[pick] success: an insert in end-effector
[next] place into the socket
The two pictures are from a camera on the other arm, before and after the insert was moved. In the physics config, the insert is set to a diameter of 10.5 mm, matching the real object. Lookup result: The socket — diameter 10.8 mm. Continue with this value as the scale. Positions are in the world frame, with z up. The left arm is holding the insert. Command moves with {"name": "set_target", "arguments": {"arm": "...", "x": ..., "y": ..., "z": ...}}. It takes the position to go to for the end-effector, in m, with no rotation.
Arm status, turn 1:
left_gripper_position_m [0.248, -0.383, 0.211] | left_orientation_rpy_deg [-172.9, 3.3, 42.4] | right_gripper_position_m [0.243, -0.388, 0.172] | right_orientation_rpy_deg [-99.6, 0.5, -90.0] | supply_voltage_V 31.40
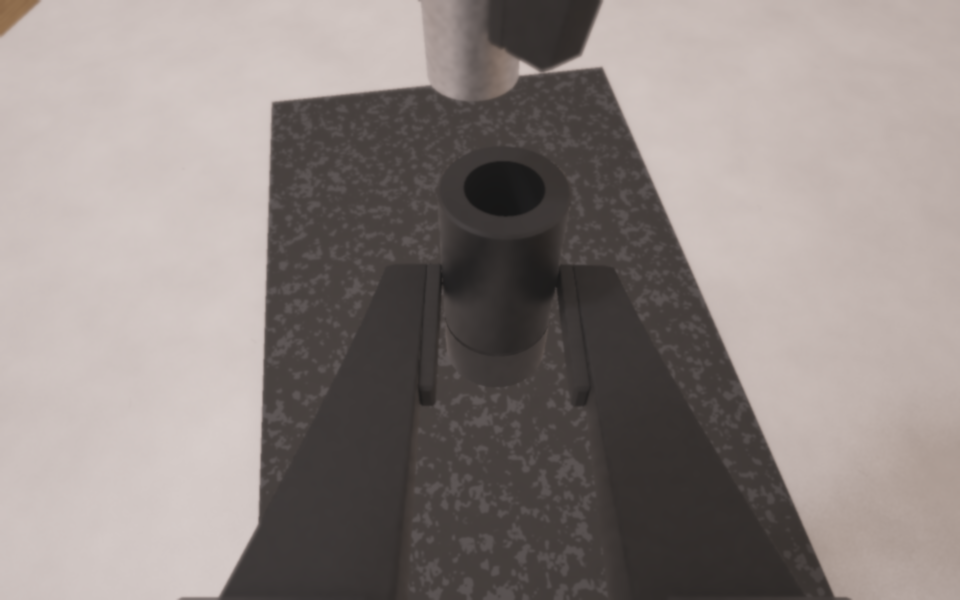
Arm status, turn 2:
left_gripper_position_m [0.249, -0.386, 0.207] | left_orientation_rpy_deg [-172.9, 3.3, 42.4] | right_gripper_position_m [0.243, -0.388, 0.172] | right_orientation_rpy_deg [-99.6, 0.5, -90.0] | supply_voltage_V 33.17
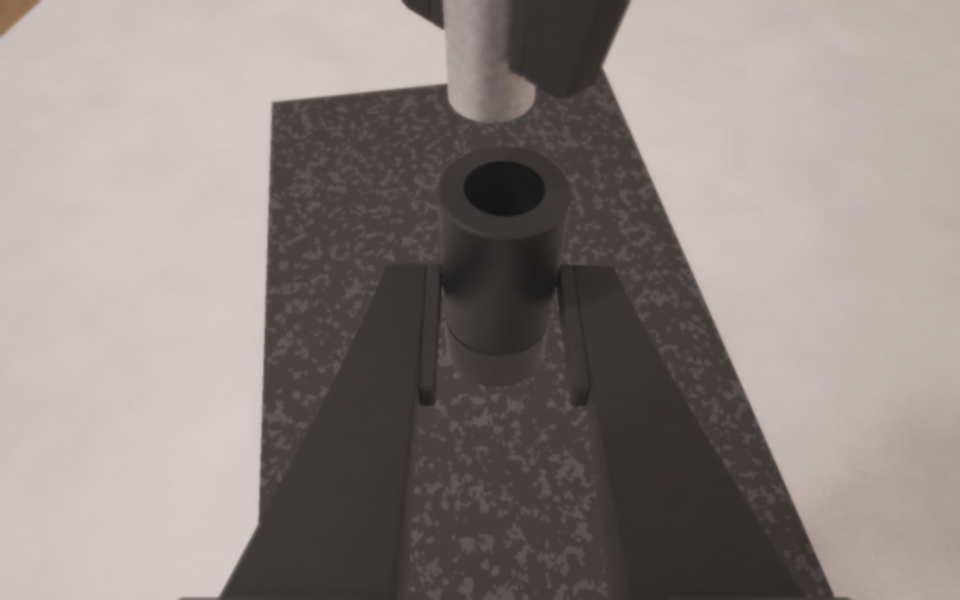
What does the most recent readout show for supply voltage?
33.17 V
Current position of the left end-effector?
[0.249, -0.386, 0.207]
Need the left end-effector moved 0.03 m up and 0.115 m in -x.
{"name": "set_target", "arguments": {"arm": "left", "x": 0.134, "y": -0.386, "z": 0.237}}
